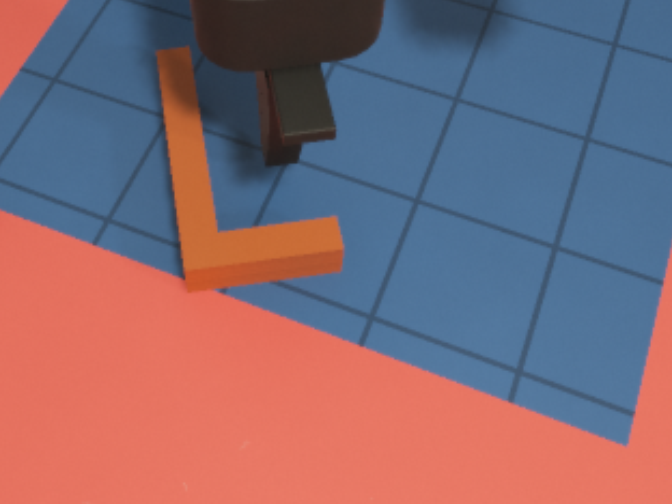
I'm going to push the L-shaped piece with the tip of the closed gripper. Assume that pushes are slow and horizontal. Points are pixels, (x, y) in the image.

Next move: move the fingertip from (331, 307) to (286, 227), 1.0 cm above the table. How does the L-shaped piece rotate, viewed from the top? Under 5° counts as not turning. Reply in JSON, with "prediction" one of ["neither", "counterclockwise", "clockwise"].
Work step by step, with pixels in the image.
In the image, it goes mostly up.
The center of mass is at (214, 188).
The push's line passes right of the center of mass.
Pushing up, right of the center of mass, turns it counterclockwise.
Answer: {"prediction": "counterclockwise"}
